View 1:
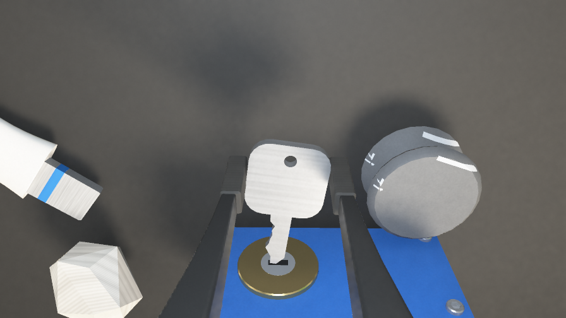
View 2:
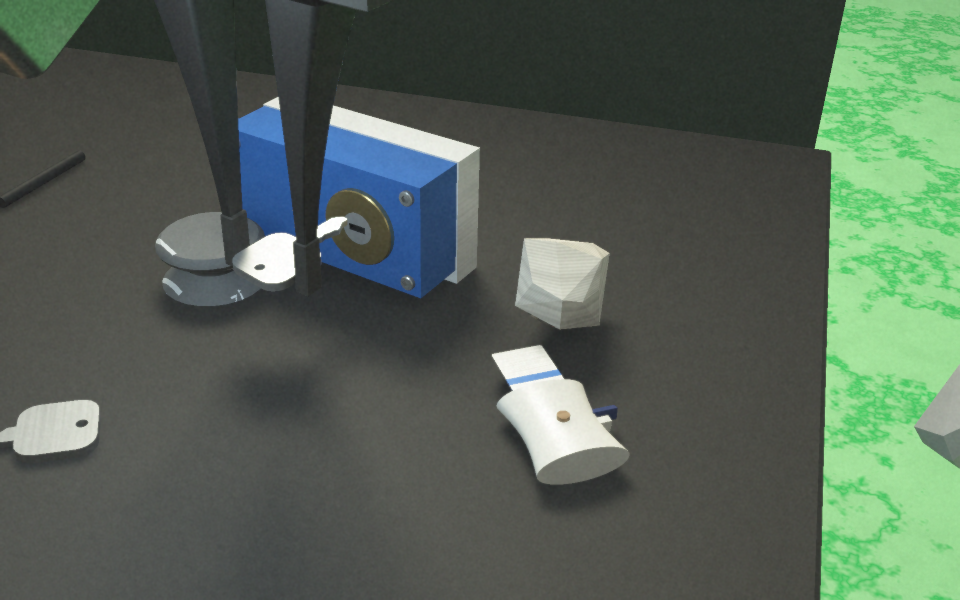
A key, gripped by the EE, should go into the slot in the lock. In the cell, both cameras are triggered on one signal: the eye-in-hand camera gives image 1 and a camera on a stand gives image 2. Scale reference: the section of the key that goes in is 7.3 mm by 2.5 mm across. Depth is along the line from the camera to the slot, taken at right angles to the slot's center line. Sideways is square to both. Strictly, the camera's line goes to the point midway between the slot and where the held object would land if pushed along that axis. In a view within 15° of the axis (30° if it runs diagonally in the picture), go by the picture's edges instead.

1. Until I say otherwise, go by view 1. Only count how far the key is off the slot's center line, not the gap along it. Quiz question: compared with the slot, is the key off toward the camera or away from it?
Toward it
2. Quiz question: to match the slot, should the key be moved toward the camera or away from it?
Away from it
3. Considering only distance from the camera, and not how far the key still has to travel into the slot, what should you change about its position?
Move it farther from the camera
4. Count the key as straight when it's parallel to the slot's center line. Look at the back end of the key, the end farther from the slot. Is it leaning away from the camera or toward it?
Away
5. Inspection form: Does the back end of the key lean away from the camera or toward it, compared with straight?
The back end leans 4° away from the camera.
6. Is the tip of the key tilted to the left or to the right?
The tip is tilted to the left.
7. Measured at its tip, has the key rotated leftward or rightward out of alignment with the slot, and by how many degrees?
Leftward, 8°
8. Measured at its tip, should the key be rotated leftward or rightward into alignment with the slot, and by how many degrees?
Rightward, 8°
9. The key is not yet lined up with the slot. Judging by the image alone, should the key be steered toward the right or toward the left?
Toward the right
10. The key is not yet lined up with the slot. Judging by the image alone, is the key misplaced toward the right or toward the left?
Toward the left
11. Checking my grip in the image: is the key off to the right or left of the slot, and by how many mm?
Left, 1.9 mm
